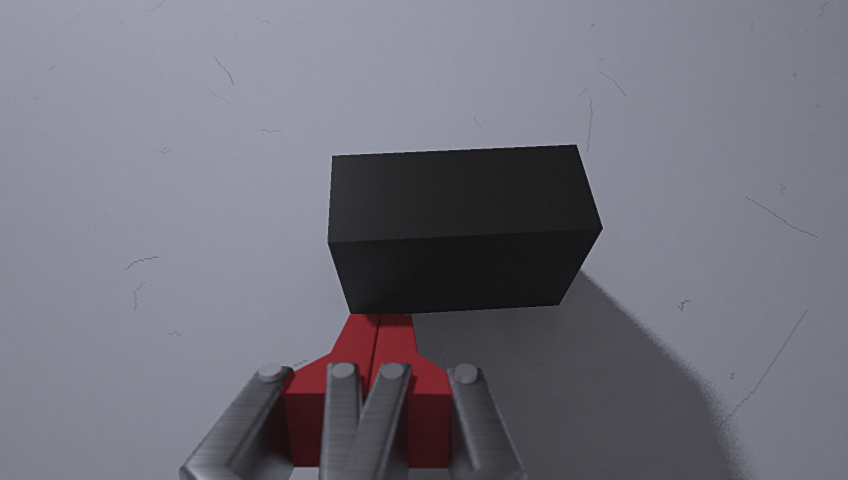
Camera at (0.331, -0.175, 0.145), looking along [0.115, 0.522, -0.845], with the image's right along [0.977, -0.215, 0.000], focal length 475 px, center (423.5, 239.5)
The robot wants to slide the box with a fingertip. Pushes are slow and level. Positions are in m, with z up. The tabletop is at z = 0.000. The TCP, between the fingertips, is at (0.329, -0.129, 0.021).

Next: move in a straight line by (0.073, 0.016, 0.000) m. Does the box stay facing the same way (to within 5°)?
No
